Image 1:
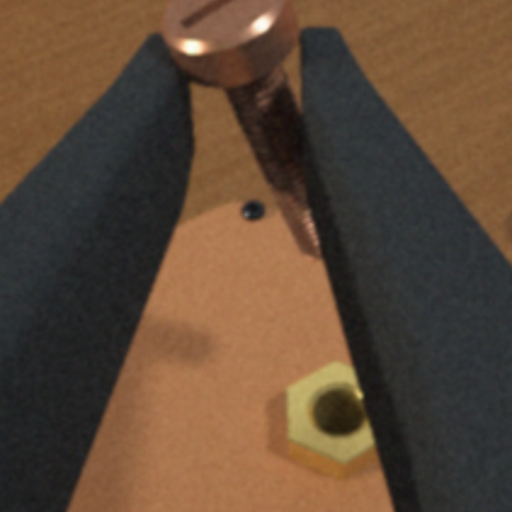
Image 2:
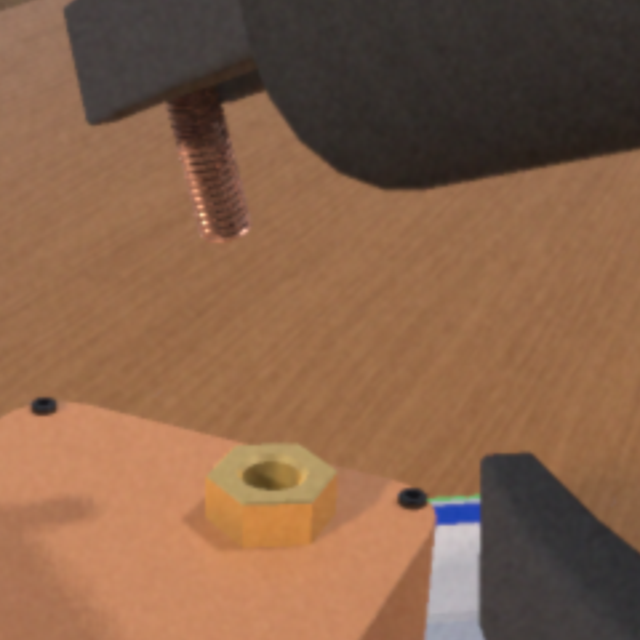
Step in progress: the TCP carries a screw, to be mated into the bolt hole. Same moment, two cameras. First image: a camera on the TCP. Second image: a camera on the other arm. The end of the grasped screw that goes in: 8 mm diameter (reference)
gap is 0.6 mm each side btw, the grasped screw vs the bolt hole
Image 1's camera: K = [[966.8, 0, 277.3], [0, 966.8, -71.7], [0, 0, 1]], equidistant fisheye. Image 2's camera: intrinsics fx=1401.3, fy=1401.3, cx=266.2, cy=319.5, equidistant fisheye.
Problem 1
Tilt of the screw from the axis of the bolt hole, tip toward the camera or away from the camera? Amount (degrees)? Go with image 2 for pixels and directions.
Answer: away, 6°

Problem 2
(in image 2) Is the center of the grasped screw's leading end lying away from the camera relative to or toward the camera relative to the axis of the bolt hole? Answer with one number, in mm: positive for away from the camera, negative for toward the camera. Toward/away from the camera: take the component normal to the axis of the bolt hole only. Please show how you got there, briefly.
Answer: Image 2: tip at [226, 230], bolt hole at [271, 471]
Image 1: tip at [323, 240], bolt hole at [339, 409]
Let g be the gap along the axis, d the offset away from image 2's camera, and s the offset to the right in image 2
s ≈ -7.2 mm
In image 2 it looks 34.8 mm out along the axis: 0.86 g + 0.51 d + 0.01 s = 34.8
In image 1 it looks 24.5 mm out along the axis: 0.44 g + 0.78 d - 0.44 s = 24.5
Solving: g = 36.6 mm, d = 6.7 mm
Final answer: 6.7

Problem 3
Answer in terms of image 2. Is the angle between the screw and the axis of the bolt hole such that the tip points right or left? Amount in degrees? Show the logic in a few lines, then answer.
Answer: Tip at [226, 230]
20 mm back along its center line: [194, 106]
If it were straight, that would be at [227, 98]
The difference has a component of 32.6 px left
At about 7.15 px/mm, that's 32.6 / 7.15 = 4.6 mm
Its tail end leans asin(4.6 / 20) = 13° that way, so its tip points right
Final answer: right, 13°

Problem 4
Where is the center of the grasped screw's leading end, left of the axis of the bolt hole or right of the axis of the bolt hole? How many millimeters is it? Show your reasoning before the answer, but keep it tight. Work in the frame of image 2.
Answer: Tip at [226, 230], bolt hole at [271, 471]
Gap along the axis ≈ 36.5 mm
Pushed straight in, it lands at [225, 448]
Its miss has a component of 46.7 px left
Scale that way ≈ 6.48 px/mm
Offset = 46.7 / 6.48 = 7.2 mm
Final answer: left, 7.2 mm
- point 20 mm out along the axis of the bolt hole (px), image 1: [341, 353]
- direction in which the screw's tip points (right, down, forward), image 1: [0.29, 0.80, 0.53]
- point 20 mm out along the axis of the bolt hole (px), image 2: [274, 353]
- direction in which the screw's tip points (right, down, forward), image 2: [0.21, 0.84, 0.50]
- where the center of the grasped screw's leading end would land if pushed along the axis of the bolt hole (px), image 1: [323, 361]

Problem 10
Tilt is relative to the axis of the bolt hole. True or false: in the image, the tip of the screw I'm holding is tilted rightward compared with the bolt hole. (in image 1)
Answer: True

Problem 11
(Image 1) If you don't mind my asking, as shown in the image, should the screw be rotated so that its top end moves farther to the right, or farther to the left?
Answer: Its top end should move 15° farther to the right.
